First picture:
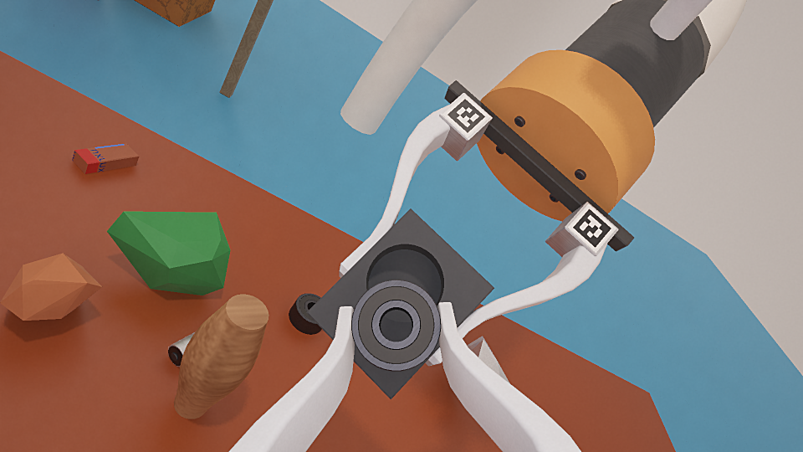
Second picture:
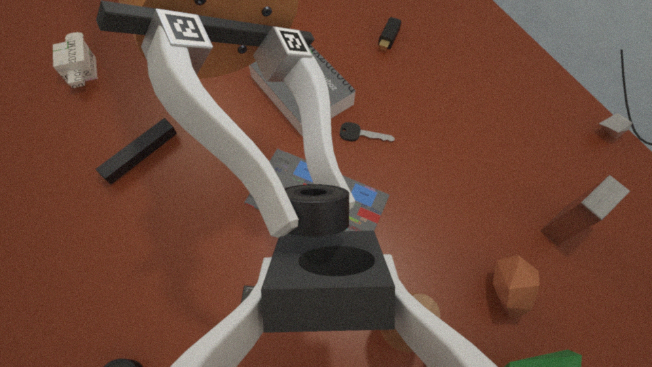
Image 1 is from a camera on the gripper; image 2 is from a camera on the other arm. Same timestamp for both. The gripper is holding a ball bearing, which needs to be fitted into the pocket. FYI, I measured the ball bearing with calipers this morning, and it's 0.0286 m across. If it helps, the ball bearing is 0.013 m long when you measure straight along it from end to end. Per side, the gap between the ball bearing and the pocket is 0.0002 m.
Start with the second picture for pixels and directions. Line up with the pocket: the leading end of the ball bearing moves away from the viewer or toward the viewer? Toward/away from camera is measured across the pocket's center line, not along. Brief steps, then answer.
Leading end at (313, 224), pocket at (336, 259)
Gap along the axis ≈ 9.9 mm
Pushed straight in, it lands at (314, 247)
Its miss has a component of 13.0 px away from the viewer
Scale that way ≈ 0.96 px/mm
Offset = 13.0 / 0.96 = 13.5 mm
=> toward

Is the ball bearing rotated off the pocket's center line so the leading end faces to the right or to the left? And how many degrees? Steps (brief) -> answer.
Leading end at (313, 224)
10 mm back along its center line: (313, 200)
If it were straight, that would be at (313, 200)
The difference has a component of 0.6 px to the right
At about 2.5 px/mm, that's 0.6 / 2.5 = 0.2 mm
Its back end leans asin(0.2 / 10) = 1° that way, so its leading end points to the left
=> 1° left

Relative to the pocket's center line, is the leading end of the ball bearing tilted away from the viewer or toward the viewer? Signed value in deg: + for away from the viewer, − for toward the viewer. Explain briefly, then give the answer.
Leading end at (313, 224)
10 mm back along its center line: (313, 200)
If it were straight, that would be at (313, 200)
The difference has a component of 0.1 px toward the viewer
At about 0.62 px/mm, that's 0.1 / 0.62 = 0.2 mm
Its back end leans asin(0.2 / 10) = 1° that way, so its leading end points away from the viewer
=> 1
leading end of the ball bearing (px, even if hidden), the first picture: (396, 325)
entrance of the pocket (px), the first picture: (405, 282)
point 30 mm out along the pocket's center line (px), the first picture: (406, 274)
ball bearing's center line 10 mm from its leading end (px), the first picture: (396, 324)
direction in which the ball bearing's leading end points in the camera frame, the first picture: [-0.01, 0.23, 0.97]
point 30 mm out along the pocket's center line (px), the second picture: (335, 181)
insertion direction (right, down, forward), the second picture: [0.02, 0.98, 0.20]
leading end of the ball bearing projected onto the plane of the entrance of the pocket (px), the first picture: (396, 325)

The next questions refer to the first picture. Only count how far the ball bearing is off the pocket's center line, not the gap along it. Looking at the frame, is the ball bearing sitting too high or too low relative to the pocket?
Too low

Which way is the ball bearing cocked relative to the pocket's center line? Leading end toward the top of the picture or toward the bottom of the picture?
down

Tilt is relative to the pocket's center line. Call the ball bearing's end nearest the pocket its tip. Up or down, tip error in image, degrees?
Down 2°
